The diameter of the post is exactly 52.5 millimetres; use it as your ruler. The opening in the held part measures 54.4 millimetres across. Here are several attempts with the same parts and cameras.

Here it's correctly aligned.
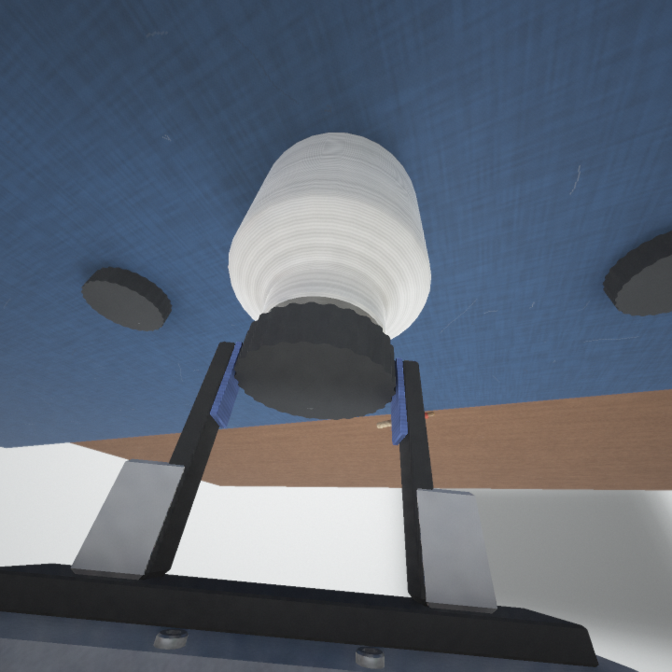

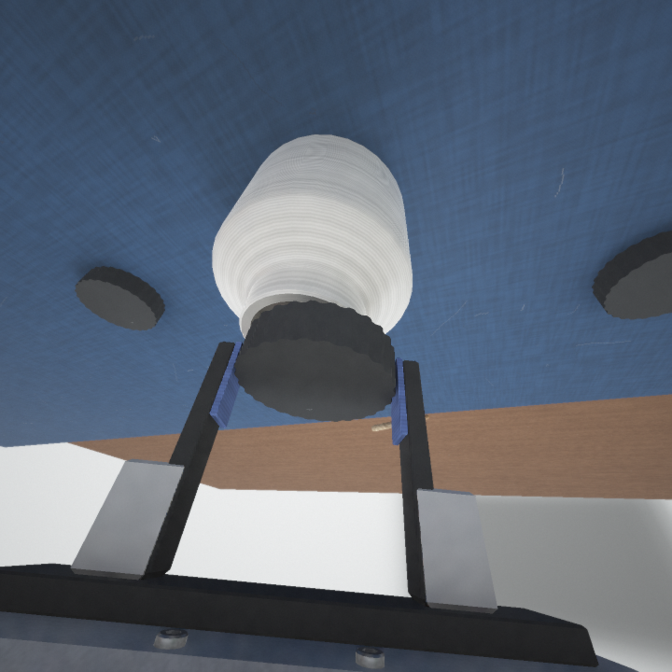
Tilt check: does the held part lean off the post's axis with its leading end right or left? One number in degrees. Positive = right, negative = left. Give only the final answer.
1
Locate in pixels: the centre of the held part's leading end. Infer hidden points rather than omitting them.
[320, 354]
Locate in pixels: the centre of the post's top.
[302, 339]
